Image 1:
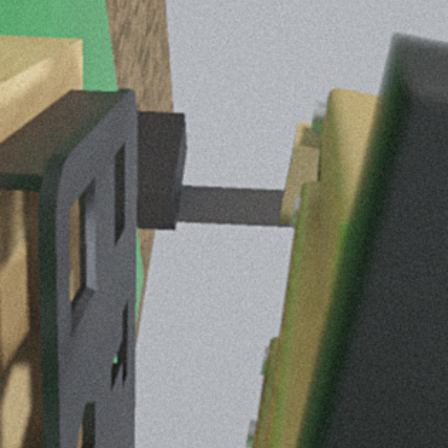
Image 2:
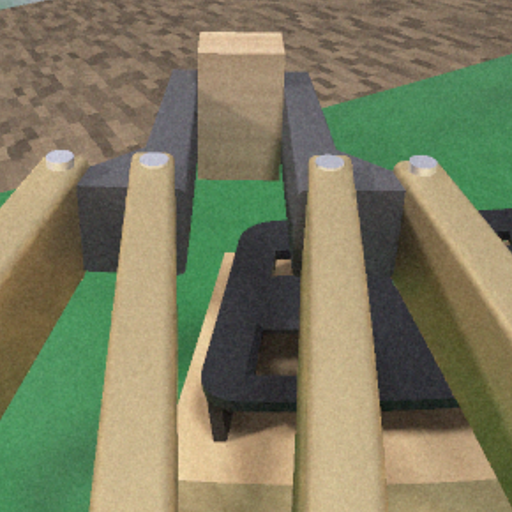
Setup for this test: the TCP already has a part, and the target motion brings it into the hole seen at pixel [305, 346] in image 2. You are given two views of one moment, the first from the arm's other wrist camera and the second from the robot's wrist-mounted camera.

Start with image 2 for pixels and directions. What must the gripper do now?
Tilt the part's tail end 7.1 degrees to the left and 4.3 degrees away from the viewer, pivoting on its tip. Roll it 7.8 degrees clockwise, as seen from its tail end. Move the part 11 mm to the right and 17 mm toward the viewer. Then slide it straight in.
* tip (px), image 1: [288, 170]
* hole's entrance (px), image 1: [83, 253]
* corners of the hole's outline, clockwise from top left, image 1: [93, 185], [94, 286], [73, 326], [71, 215]
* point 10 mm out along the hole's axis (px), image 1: [136, 255]
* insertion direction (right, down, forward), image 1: [-1.00, -0.05, -0.02]
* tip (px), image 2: [238, 165]
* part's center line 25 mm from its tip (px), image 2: [240, 59]
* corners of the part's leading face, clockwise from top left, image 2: [200, 151], [276, 152], [279, 180], [197, 179]
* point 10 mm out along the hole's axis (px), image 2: [303, 310]
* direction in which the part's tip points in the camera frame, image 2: [0.01, 0.93, 0.37]
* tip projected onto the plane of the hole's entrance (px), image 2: [254, 307]
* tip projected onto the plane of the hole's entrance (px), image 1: [100, 161]
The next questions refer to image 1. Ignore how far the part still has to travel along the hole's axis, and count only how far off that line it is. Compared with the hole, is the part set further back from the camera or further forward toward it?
Further back
